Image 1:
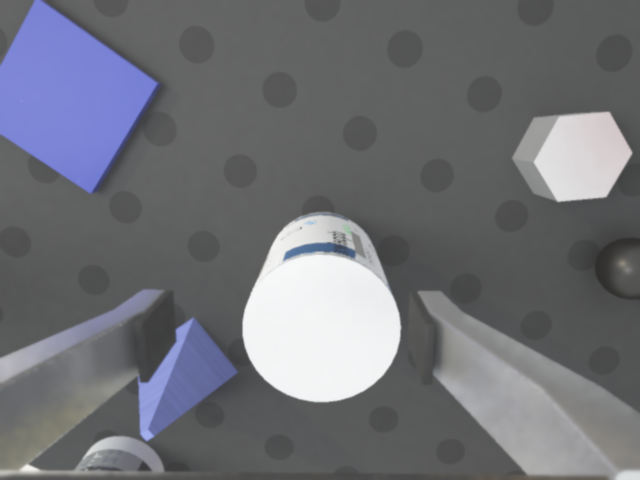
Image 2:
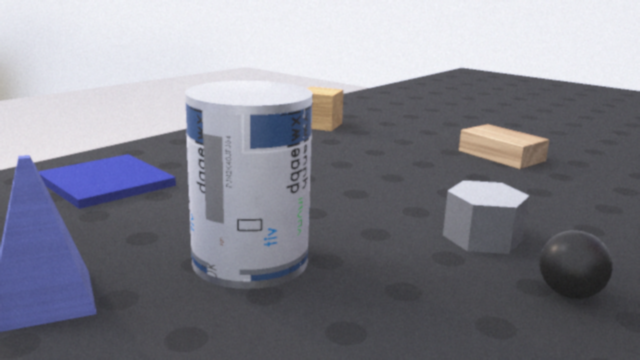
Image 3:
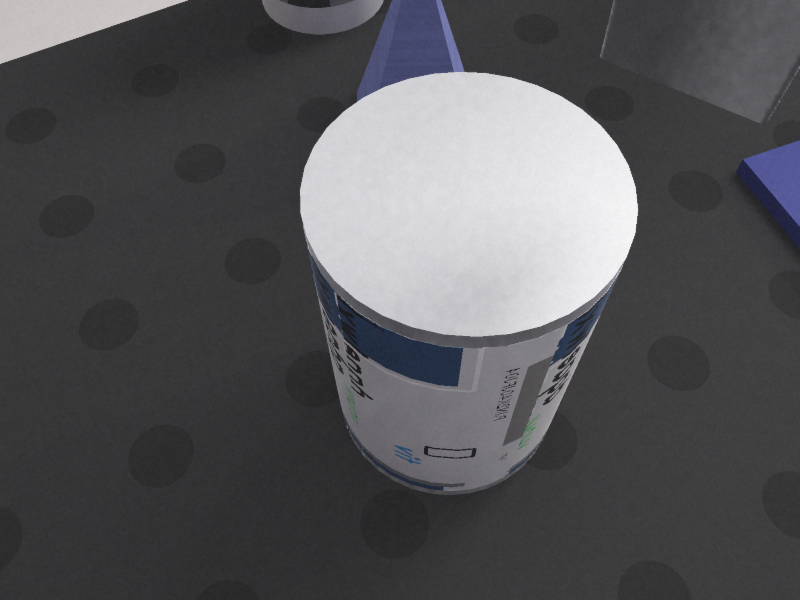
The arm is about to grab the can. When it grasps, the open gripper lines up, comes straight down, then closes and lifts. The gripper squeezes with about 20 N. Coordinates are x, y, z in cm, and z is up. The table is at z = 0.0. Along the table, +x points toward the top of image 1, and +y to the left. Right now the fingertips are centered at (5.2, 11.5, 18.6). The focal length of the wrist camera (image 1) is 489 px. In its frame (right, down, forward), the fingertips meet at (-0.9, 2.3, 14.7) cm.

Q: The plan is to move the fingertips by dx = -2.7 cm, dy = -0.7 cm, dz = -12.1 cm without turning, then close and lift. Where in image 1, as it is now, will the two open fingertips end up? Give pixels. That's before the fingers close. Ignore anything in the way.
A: (256, 278) and (382, 279)

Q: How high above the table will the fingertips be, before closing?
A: 6.4 cm

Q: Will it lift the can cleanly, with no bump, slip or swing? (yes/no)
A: no
